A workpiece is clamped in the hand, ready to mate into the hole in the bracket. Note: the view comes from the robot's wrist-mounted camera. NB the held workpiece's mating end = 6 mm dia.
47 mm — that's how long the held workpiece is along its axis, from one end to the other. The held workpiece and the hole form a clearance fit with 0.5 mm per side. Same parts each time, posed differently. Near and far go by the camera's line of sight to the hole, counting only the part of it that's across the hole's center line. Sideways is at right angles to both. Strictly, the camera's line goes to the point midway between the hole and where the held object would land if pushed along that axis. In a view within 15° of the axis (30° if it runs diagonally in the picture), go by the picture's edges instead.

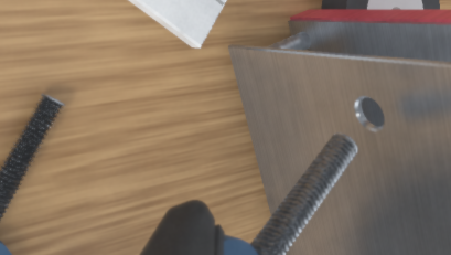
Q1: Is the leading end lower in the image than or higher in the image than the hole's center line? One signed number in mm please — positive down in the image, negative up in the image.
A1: 2.7
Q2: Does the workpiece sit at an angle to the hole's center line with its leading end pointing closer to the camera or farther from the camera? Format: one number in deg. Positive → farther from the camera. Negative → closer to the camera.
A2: 1.7
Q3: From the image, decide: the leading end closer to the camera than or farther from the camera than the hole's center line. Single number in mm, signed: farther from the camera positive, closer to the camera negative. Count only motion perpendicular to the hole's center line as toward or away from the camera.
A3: -0.3
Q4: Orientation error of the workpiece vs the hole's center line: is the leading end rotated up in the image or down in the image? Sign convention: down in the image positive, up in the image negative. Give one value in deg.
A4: -17.7
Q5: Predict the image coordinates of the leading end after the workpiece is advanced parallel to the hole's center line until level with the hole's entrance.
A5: (377, 124)
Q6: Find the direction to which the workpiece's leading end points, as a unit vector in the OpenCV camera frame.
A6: [0.58, -0.57, 0.59]

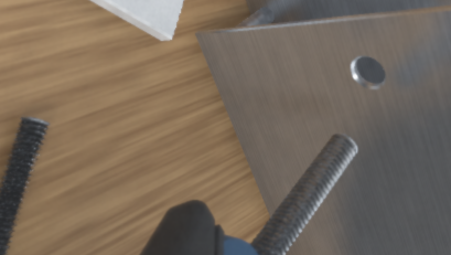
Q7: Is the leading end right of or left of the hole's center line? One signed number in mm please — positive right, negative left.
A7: 6.1
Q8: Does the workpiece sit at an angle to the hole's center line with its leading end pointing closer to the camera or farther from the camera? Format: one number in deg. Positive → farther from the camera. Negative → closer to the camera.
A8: -5.7
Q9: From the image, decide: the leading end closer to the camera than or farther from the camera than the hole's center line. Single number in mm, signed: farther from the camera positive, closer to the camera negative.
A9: 6.0
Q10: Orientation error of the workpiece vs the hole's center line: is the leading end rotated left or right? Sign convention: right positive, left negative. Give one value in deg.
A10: -3.9
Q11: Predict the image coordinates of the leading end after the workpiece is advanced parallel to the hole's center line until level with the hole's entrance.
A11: (376, 107)
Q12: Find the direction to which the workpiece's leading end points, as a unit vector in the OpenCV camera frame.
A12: [0.58, -0.57, 0.59]

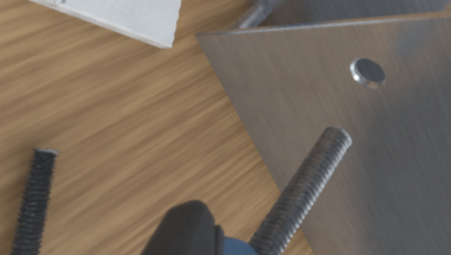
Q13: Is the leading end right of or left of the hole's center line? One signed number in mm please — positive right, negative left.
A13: 2.6
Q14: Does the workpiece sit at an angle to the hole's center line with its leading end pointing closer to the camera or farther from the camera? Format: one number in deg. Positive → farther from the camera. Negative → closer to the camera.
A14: -0.7
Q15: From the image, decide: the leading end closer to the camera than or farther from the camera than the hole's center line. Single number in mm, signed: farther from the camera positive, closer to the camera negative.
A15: 3.5
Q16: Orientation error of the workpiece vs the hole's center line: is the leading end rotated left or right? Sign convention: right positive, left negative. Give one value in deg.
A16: -1.9
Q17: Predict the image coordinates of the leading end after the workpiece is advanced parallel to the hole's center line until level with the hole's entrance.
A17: (371, 89)
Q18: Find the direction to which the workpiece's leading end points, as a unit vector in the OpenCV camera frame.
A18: [0.54, -0.61, 0.58]

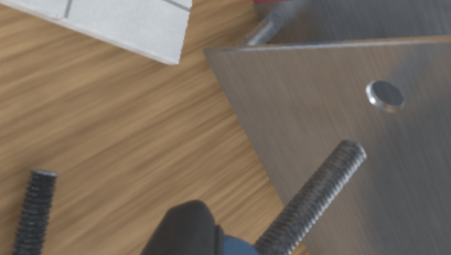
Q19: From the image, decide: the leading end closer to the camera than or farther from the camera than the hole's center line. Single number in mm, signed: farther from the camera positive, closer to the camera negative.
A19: 7.3
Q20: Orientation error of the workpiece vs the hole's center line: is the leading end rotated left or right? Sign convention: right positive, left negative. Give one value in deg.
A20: 3.1
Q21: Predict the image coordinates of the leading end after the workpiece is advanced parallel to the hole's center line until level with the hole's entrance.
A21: (375, 118)
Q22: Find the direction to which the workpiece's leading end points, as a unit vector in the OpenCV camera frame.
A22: [0.62, -0.54, 0.57]

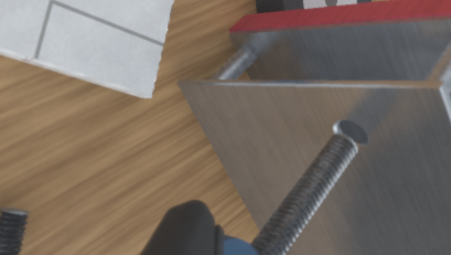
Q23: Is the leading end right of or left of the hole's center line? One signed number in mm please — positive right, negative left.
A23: 0.0
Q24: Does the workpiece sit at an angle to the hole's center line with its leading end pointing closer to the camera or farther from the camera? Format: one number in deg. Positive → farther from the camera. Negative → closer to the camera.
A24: 0.0
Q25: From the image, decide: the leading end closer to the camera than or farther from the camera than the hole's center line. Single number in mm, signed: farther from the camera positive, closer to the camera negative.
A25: 0.0
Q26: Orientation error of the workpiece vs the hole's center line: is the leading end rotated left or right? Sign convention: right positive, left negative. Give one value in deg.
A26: 0.0
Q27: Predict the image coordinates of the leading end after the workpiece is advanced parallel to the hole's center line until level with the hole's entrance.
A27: (351, 135)
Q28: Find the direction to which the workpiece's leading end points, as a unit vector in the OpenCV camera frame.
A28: [0.58, -0.57, 0.59]

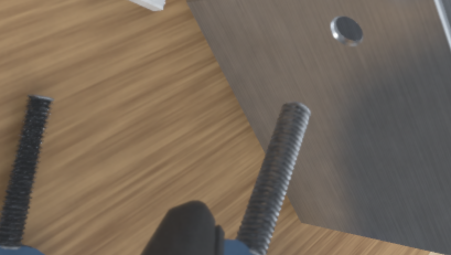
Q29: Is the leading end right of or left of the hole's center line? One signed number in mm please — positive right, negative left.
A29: 2.8
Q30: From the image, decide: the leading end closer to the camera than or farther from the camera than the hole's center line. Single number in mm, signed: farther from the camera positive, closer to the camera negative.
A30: 1.6
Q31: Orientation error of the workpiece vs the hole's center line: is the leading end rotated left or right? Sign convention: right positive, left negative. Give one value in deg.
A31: -17.7
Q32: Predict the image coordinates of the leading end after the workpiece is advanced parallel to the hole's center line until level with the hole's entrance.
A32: (353, 43)
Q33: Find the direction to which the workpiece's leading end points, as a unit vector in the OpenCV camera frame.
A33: [0.32, -0.73, 0.60]

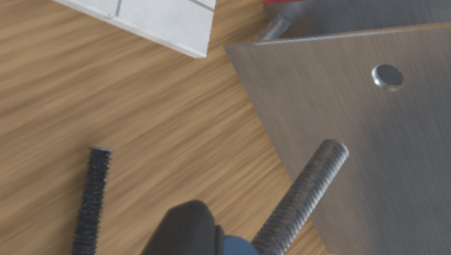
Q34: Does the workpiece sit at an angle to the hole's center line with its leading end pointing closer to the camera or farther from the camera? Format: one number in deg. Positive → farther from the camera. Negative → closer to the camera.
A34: 2.3
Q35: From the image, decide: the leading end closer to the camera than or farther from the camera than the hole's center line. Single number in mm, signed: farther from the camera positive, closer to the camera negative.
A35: -2.8
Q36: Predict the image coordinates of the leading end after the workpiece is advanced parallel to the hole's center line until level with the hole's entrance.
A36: (389, 68)
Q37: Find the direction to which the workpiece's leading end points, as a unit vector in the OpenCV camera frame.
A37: [0.54, -0.53, 0.66]

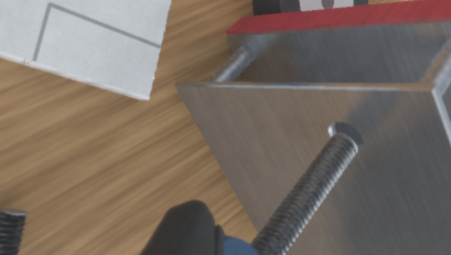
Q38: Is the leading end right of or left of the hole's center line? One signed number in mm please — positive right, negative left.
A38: 0.6
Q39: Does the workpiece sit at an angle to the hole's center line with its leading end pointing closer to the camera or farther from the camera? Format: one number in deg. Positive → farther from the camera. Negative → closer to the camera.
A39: 0.0
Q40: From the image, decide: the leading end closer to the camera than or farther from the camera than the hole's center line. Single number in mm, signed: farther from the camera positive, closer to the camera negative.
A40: -1.6
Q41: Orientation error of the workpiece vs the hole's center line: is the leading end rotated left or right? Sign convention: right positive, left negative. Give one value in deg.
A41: 0.0
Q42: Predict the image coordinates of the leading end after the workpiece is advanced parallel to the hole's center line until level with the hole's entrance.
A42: (351, 135)
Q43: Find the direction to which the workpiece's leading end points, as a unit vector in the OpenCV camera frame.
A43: [0.58, -0.57, 0.59]
